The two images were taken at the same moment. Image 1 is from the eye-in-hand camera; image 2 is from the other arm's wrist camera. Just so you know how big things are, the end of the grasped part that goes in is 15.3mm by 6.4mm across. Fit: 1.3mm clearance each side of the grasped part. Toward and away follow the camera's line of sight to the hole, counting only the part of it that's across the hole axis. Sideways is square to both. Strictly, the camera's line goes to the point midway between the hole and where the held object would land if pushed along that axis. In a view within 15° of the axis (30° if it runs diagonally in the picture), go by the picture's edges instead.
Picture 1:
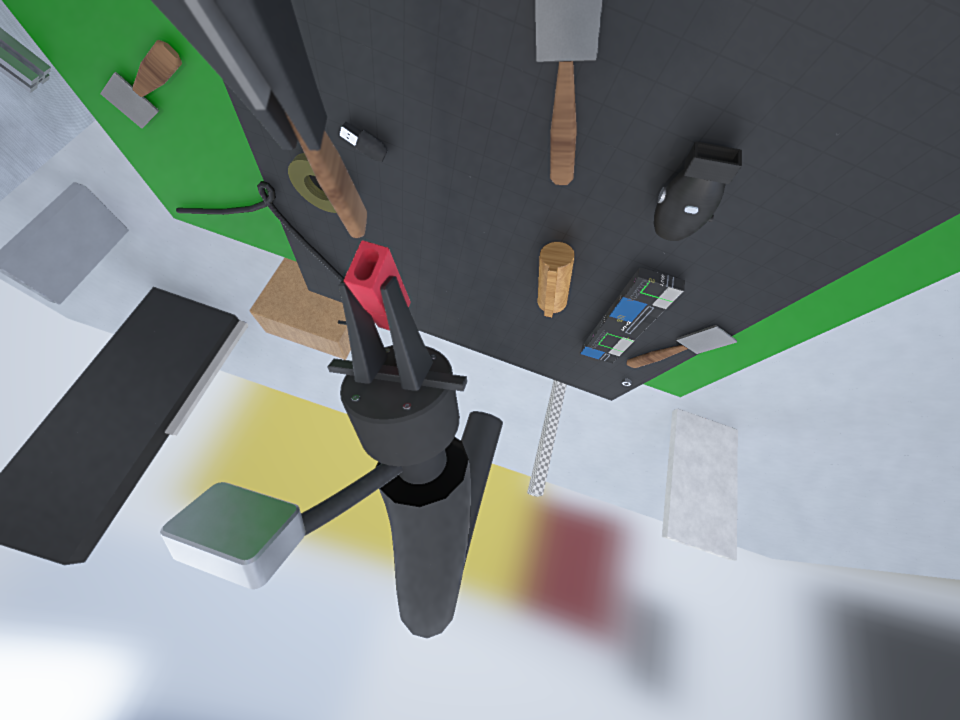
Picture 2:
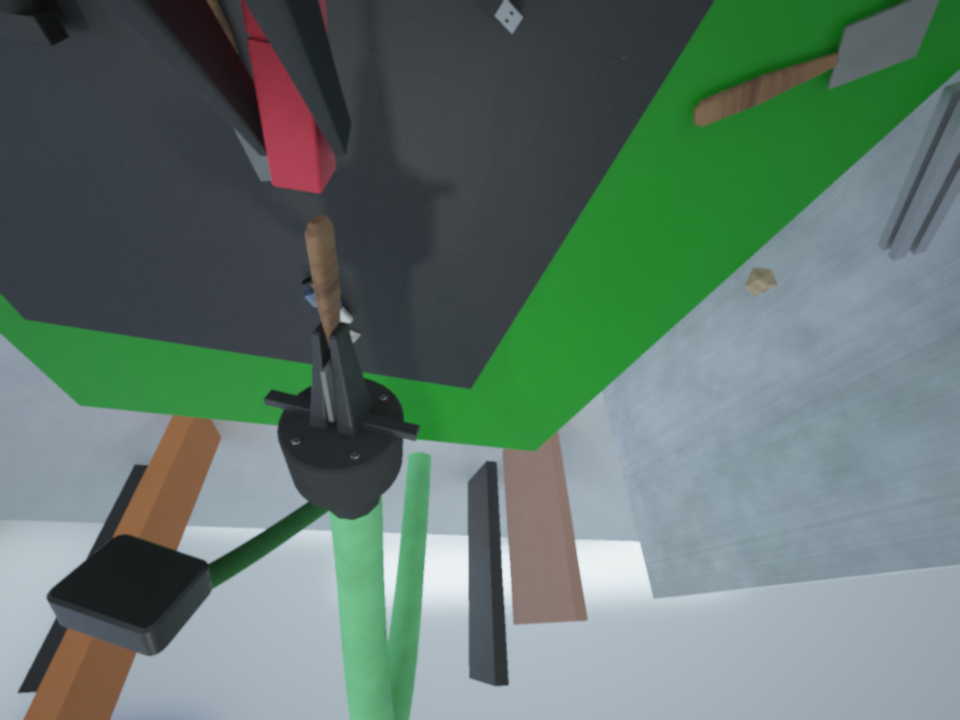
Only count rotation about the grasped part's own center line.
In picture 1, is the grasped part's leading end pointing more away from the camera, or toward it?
away
